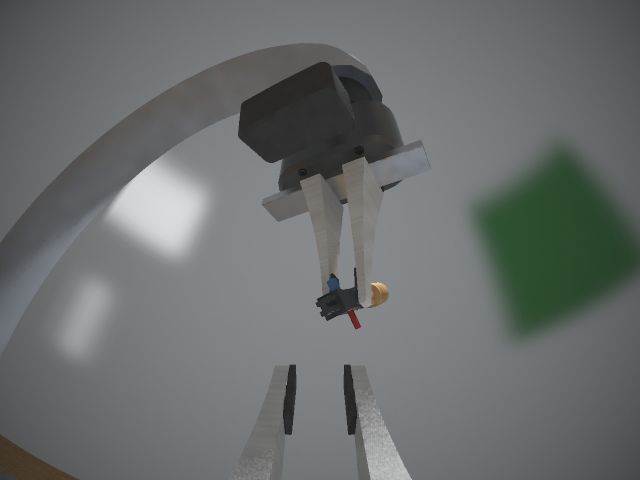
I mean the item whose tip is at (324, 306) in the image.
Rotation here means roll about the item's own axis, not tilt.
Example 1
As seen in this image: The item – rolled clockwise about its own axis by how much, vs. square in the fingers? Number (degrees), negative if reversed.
-14
